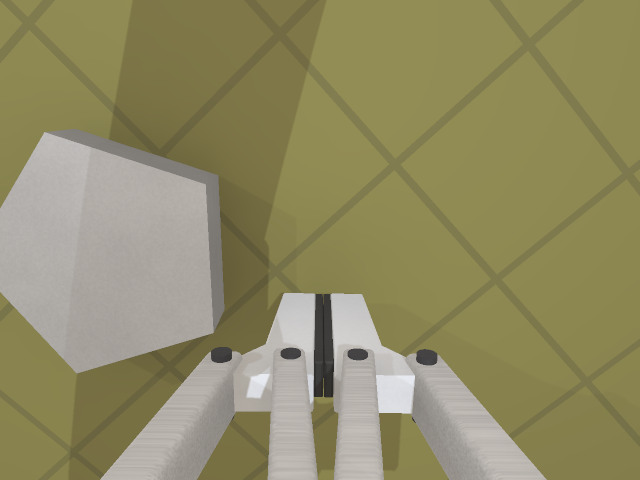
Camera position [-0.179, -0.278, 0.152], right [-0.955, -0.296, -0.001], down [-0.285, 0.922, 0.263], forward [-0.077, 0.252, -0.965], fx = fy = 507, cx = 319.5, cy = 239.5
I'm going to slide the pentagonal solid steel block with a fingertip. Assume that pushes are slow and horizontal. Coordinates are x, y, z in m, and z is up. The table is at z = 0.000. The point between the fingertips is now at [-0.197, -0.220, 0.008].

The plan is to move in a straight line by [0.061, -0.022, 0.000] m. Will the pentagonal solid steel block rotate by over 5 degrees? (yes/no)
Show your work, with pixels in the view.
The push goes from [322, 307] to [140, 178].
In the view, it goes mostly left.
The center of mass is at [114, 252].
The push's line passes above the center of mass.
Pushing left, above the center of mass, turns it counterclockwise.
Answer: yes
